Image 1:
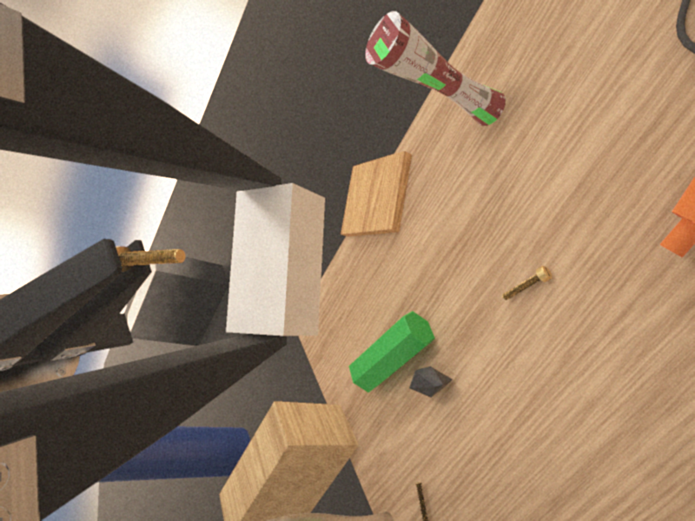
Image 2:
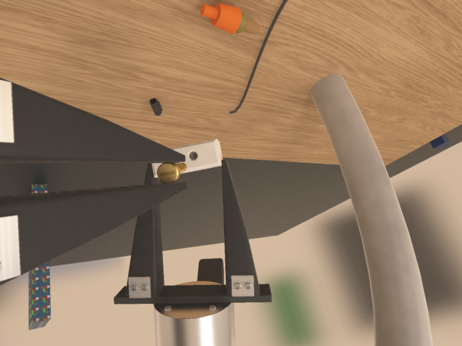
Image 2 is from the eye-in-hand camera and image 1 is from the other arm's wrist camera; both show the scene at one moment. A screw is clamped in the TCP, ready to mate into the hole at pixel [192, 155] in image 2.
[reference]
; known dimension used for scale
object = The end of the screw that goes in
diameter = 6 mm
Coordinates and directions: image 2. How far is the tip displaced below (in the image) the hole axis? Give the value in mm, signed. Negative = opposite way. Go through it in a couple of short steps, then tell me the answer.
Tip at [182, 166], hole at [192, 155]
Gap along the axis ≈ 29.7 mm
Pushed straight in, it lands at [190, 167]
Its miss has a component of 11.7 px toward the bottom of the picture
Scale that way ≈ 1.33 px/mm
Offset = 11.7 / 1.33 = 8.8 mm
So: +8.8
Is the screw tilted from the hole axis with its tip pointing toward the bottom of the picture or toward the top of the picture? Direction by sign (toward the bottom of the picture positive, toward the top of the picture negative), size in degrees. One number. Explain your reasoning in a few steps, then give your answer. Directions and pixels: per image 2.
Tip at [182, 166]
30 mm back along its center line: [171, 171]
If it were straight, that would be at [171, 166]
The difference has a component of 4.9 px toward the bottom of the picture
At about 1.79 px/mm, that's 4.9 / 1.79 = 2.7 mm
Its rear end leans asin(2.7 / 30) = 5° that way, so its tip points toward the top of the picture
So: -5
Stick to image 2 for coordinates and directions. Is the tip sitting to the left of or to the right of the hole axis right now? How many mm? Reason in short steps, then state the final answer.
Tip at [182, 166], hole at [192, 155]
Gap along the axis ≈ 29.7 mm
Pushed straight in, it lands at [190, 167]
Its miss has a component of 2.3 px to the left
Scale that way ≈ 1.32 px/mm
Offset = 2.3 / 1.32 = 1.7 mm
So: 1.7 mm left
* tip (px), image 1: [180, 256]
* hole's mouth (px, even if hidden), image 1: [249, 247]
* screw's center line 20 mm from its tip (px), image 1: [145, 257]
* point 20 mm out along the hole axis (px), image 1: [213, 250]
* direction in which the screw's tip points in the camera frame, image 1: [0.90, -0.03, -0.43]
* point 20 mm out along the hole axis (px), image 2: [187, 154]
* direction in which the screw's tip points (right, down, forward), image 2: [0.04, -0.10, 0.99]
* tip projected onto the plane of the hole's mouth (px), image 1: [233, 253]
